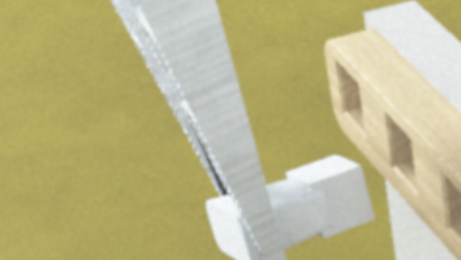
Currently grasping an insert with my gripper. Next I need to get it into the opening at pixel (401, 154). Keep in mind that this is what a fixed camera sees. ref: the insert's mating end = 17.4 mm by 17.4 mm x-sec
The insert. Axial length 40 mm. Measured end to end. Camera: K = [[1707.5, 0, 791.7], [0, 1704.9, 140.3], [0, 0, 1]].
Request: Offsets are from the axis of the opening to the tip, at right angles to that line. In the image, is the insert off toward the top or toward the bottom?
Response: Bottom

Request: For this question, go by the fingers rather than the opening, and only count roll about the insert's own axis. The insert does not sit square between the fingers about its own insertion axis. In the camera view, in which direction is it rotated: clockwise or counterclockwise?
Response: Counterclockwise

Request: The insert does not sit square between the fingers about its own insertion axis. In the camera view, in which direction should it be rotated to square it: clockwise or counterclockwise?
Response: Clockwise

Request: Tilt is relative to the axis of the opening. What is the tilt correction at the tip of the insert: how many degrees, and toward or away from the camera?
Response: 4° toward the camera

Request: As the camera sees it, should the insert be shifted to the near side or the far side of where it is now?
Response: the near side

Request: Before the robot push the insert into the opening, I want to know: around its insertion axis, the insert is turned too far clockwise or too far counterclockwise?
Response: Too far counterclockwise

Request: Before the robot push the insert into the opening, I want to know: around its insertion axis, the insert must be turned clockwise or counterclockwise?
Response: Clockwise

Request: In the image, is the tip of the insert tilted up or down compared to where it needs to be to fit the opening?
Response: up
